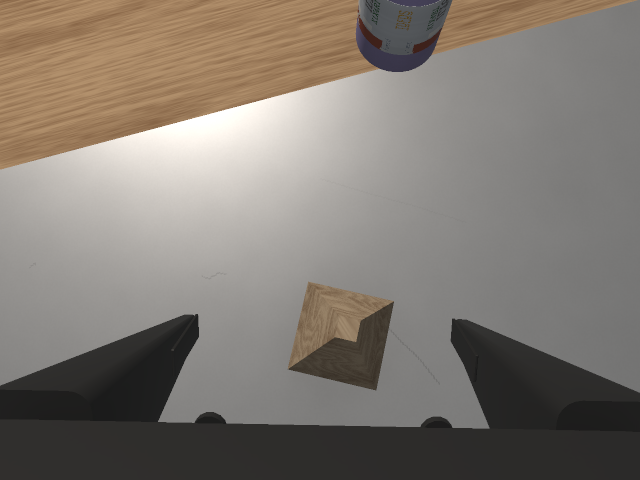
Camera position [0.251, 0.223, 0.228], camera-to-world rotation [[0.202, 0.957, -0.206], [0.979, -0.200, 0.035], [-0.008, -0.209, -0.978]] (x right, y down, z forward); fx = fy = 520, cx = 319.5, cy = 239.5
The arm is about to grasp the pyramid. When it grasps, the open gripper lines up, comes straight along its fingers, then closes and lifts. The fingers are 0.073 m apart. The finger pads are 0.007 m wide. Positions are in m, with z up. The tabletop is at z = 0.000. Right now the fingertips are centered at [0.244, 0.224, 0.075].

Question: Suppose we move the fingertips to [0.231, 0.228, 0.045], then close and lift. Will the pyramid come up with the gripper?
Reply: No
